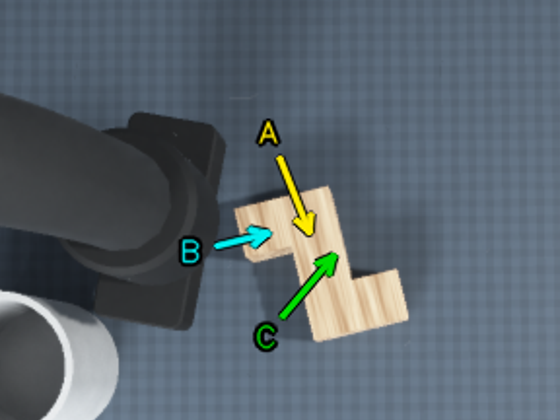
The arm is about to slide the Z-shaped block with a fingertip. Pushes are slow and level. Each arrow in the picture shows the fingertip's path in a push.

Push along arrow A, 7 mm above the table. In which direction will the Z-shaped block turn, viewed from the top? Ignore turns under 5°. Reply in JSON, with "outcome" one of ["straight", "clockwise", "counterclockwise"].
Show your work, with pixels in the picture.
The push goes from (280, 158) to (309, 232).
In the picture, it goes mostly down.
The center of mass is at (323, 265).
The push's line passes through the center of mass.
Pushing down, through the center of mass, slides it with almost no turn.
Answer: {"outcome": "straight"}
